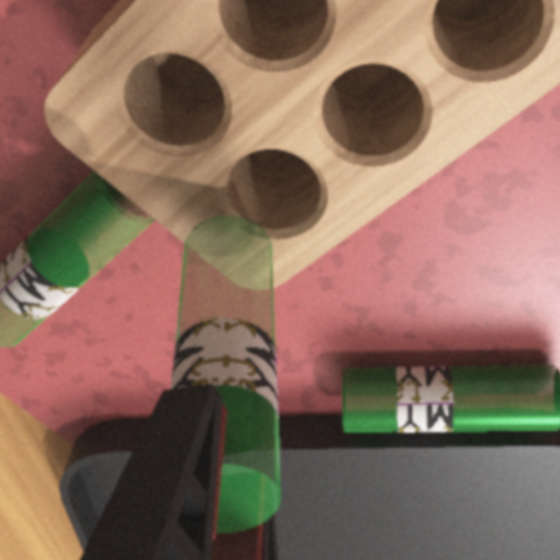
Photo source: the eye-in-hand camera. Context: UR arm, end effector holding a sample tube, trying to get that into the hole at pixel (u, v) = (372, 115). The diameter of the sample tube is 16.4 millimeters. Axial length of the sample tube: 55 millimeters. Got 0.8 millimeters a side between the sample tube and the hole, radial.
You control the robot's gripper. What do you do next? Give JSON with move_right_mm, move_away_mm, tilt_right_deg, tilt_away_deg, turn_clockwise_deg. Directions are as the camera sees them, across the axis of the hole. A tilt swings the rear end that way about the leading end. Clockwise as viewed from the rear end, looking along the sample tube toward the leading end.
{"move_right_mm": 22.7, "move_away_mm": -27.7, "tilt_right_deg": -7, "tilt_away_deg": -2, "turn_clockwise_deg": 0}

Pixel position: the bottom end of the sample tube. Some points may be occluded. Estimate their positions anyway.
[228, 247]

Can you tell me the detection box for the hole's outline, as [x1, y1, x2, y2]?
[321, 67, 424, 159]

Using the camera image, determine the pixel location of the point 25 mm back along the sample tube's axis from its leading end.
[225, 343]

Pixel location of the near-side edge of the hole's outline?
[381, 67]

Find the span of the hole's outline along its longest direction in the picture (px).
103

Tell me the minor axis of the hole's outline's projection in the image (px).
92

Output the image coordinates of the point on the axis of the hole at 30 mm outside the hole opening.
[373, 211]

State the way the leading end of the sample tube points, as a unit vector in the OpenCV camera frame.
[-0.06, -0.65, 0.75]

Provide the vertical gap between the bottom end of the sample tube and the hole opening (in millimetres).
7

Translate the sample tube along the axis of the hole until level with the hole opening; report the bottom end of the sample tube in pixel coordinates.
[233, 227]
